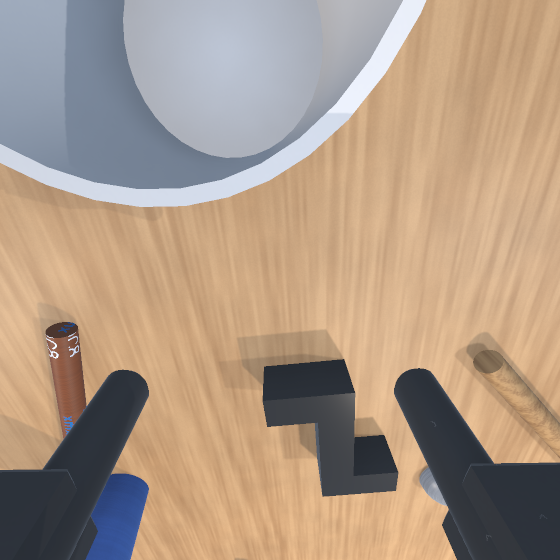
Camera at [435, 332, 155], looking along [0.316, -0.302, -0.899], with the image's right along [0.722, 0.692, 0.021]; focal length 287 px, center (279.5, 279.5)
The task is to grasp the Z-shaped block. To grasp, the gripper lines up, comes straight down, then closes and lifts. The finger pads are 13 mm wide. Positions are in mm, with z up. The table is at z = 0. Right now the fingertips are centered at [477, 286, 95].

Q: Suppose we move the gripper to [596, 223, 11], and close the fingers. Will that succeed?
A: Yes
